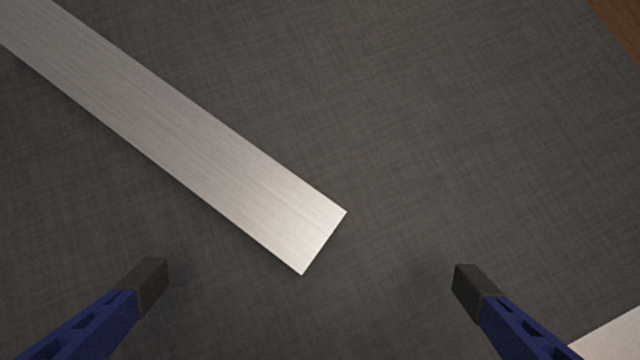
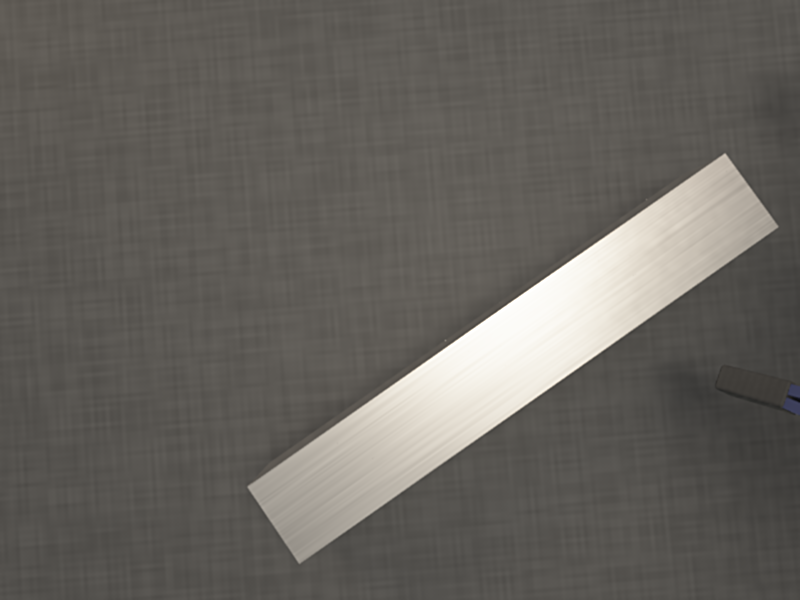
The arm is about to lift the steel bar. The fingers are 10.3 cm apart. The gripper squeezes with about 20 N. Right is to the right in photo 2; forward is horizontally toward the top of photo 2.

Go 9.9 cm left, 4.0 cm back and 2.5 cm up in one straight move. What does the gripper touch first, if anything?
Nothing
